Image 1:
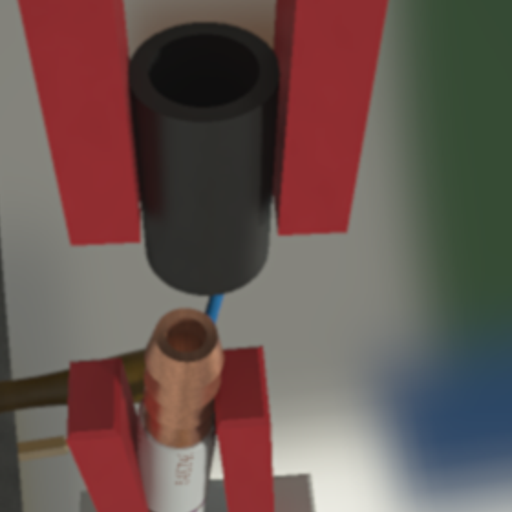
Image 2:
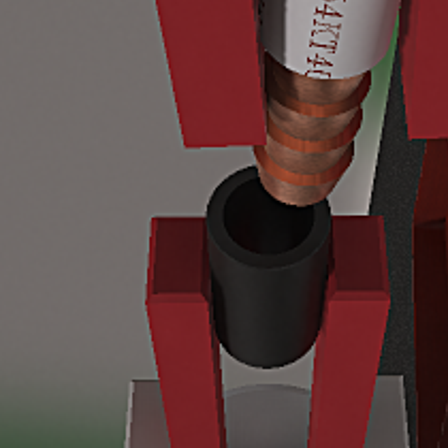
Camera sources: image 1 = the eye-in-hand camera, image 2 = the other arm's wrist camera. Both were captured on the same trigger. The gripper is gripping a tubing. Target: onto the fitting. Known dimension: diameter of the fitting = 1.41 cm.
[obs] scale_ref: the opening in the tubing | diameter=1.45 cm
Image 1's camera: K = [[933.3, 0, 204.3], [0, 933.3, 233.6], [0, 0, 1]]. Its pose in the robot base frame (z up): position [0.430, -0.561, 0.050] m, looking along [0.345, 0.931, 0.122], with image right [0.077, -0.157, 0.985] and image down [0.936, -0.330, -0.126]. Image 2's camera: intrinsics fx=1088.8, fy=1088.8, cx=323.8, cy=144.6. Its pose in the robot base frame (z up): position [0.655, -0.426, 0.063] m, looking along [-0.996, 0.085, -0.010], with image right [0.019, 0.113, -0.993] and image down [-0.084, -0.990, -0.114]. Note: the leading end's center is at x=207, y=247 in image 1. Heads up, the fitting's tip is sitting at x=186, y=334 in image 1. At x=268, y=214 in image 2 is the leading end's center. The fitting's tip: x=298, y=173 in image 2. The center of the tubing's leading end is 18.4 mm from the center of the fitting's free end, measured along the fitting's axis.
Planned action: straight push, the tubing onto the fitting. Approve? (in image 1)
No. Tilt the tubing's tail end 5° right, pivoting on its leading end. Shift the tubing 1.9 mm left and 5.2 mm towards the camera. Then guide it straight on.
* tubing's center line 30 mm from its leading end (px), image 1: x=204, y=107
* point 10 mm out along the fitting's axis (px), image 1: x=189, y=302
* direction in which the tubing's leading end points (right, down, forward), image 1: [0.01, 0.64, 0.77]
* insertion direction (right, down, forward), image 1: [-0.07, 0.62, 0.79]
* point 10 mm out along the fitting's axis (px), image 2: x=291, y=212
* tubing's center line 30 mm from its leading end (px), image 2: x=267, y=302
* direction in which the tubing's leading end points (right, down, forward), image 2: [0.05, -0.58, -0.82]
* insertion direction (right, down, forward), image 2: [0.12, -0.60, -0.79]
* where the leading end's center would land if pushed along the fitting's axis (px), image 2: x=279, y=144
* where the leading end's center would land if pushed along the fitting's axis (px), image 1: x=199, y=310
